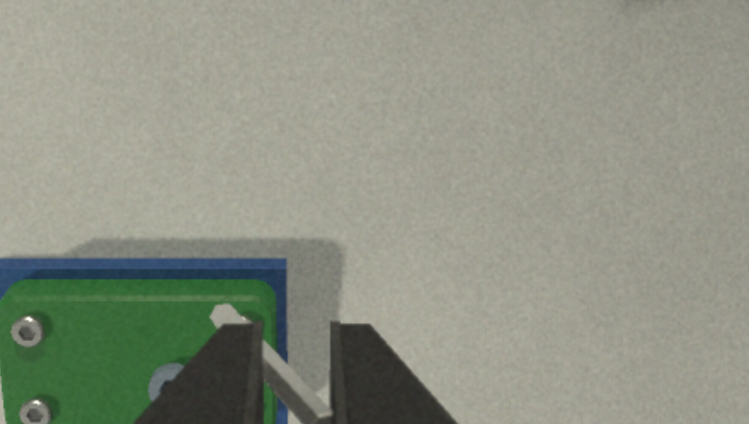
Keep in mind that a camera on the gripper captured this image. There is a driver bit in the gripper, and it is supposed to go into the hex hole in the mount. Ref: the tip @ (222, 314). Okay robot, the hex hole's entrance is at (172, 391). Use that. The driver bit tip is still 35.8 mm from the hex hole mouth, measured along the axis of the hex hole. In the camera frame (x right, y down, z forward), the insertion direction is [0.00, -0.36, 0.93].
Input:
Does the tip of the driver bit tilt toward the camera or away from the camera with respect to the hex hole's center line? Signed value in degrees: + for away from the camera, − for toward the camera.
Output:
6
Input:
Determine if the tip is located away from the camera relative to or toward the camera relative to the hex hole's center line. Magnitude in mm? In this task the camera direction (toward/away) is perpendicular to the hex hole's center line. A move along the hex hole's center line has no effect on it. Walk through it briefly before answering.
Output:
Tip at (222, 314), hex hole at (172, 391)
Gap along the axis ≈ 35.8 mm
Pushed straight in, it lands at (237, 224)
Its miss has a component of 176.1 px toward the camera
Scale that way ≈ 6.02 px/mm
Offset = 176.1 / 6.02 = 29.3 mm
Answer: toward, 29.3 mm
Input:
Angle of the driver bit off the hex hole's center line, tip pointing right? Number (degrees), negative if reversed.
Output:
-21
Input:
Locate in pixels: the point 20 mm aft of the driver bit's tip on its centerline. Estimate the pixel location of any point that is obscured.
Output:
(282, 380)
